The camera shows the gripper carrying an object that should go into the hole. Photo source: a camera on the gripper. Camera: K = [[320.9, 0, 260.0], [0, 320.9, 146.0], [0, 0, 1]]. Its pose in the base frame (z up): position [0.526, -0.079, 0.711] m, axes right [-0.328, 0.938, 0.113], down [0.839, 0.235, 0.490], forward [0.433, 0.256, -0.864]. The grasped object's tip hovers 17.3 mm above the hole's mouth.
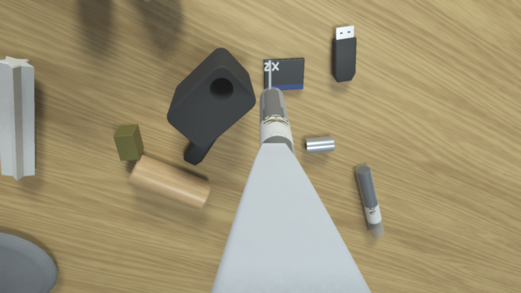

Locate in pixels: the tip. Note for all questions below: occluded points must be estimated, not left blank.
(271, 98)

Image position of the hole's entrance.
(221, 89)

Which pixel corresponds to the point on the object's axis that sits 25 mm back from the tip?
(273, 112)

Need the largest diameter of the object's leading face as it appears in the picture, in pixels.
22

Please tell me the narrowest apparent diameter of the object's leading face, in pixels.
21

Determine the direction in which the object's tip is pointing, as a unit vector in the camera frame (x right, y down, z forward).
[0.00, -0.46, 0.89]

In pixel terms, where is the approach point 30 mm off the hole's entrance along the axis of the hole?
(222, 106)

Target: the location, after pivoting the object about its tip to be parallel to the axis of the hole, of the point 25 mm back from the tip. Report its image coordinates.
(278, 114)

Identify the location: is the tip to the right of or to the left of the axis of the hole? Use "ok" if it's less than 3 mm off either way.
right

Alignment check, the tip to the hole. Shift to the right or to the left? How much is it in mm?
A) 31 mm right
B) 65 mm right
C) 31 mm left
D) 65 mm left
C

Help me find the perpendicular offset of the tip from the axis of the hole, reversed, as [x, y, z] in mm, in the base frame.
[9.3, -30.1, 0.0]

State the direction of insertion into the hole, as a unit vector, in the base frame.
[0.00, 0.00, -1.00]

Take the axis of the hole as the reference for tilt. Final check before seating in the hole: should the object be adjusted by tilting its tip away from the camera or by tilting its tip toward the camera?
It should be adjusted by tilting its tip 3° toward the camera.

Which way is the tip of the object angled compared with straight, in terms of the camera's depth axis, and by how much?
Away from the camera, 3°

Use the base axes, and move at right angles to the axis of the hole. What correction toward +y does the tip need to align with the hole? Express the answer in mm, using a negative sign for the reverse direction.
-30

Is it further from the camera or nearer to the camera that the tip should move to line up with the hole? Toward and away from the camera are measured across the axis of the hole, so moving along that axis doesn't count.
nearer

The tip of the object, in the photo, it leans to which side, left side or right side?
right

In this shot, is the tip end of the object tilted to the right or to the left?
It's tilted to the right.
